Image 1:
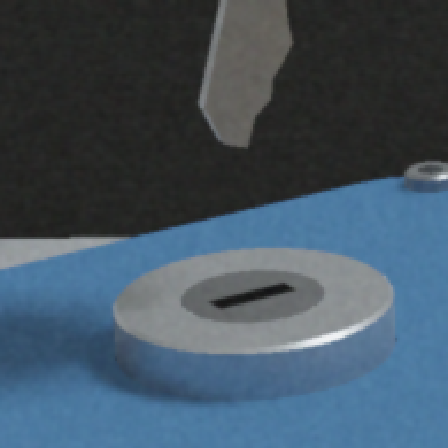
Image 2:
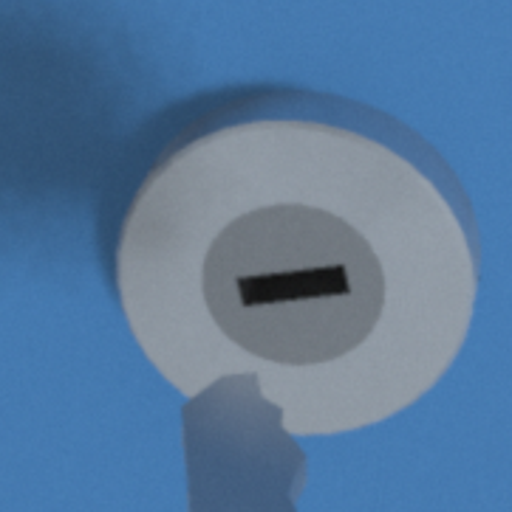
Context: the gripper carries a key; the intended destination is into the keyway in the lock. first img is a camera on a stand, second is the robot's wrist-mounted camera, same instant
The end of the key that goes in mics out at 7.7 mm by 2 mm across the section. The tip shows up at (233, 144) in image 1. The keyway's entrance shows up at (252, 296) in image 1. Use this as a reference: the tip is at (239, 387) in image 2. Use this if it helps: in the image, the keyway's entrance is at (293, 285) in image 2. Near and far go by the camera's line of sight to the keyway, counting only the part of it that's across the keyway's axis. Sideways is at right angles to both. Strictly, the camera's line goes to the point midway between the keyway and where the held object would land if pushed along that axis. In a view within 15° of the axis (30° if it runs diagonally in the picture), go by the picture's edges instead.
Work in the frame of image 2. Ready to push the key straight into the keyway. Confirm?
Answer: No. Swing the key's back end 15 degrees to the left and 10 degrees away from the viewer, pivoting on its tip. Twist it 11 degrees anticlockwise, as seen from its back end. Shift the key 1.1 mm to the right and 1.4 mm away from the viewer. Then push it straight in.
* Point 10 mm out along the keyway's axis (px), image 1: (247, 195)
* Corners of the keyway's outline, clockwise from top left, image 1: (208, 302), (284, 283), (296, 290), (220, 309)
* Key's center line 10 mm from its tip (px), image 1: (256, 37)
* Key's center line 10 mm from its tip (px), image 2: (252, 475)
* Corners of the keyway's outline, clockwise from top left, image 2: (235, 277), (344, 263), (350, 293), (243, 306)
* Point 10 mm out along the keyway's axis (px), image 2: (264, 367)
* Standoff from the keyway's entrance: 14.6 mm
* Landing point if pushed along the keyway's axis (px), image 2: (285, 265)
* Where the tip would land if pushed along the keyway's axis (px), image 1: (241, 291)
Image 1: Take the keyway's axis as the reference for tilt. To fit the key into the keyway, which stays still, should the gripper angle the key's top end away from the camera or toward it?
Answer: Angle the top end 9 degrees toward the camera.
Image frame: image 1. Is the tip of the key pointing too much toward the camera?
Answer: Yes
